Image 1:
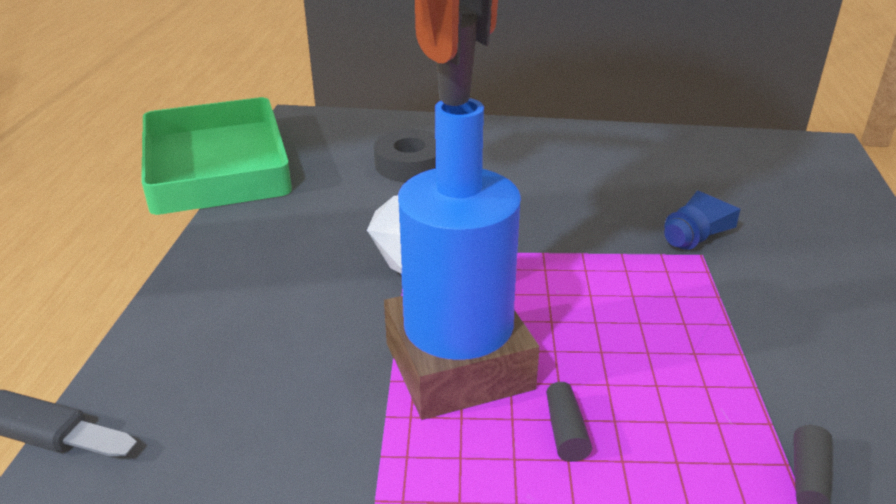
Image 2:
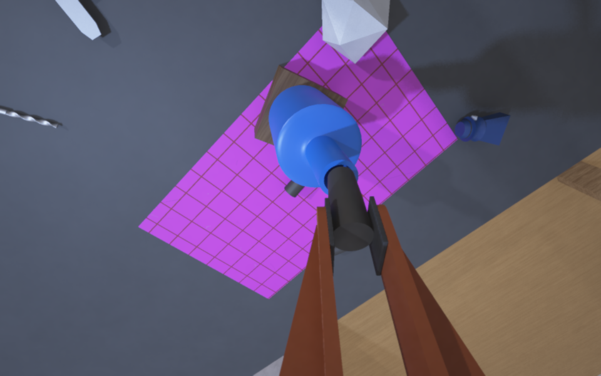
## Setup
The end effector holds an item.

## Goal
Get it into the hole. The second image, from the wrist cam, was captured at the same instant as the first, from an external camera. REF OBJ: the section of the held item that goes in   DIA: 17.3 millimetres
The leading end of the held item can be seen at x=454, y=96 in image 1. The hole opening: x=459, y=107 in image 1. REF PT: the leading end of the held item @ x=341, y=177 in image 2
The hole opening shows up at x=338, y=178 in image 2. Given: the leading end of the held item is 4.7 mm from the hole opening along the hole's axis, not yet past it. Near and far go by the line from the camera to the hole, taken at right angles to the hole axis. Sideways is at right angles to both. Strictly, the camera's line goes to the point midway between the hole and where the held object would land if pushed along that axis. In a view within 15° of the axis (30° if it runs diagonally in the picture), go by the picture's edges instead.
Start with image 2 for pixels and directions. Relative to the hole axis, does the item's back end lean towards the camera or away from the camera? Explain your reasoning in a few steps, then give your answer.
Tip at x=341, y=177
30 mm back along its center line: x=348, y=216
If it were straight, that would be at x=359, y=206
The difference has a component of 3.8 px away from the camera
At about 1.74 px/mm, that's 3.8 / 1.74 = 2.2 mm
Its back end leans asin(2.2 / 30) = 4° that way, so its tip points towards the camera
So: Away
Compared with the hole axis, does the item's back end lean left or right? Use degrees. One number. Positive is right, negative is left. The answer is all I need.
-13
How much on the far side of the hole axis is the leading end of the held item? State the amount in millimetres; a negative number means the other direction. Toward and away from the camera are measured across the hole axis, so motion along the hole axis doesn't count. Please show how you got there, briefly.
Image 2: tip at x=341, y=177, hole at x=338, y=178
Image 1: tip at x=454, y=96, hole at x=459, y=107
Let g be the gap along the axis, d the offset away from image 2's camera, and s the offset to the right in image 2
s ≈ 1.4 mm
In image 2 it looks 0.0 mm out along the axis: 0.52 g + 0.86 d - 0.01 s = 0.0
In image 1 it looks 5.1 mm out along the axis: 0.91 g - 0.09 d + 0.4 s = 5.1
Solving: g = 4.7 mm, d = -2.8 mm
So: -2.8
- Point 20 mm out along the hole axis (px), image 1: x=459, y=67
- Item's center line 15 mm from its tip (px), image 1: x=455, y=69
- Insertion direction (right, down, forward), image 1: [0.01, 0.82, 0.57]
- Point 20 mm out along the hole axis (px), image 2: x=349, y=196
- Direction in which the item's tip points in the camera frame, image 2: [-0.01, -0.63, 0.78]
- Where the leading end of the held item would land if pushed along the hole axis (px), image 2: x=338, y=174
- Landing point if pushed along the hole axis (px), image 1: x=454, y=105
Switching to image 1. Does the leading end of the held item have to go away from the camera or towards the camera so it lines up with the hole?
Towards
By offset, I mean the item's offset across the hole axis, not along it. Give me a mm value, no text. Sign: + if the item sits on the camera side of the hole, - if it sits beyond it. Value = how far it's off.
-2.0
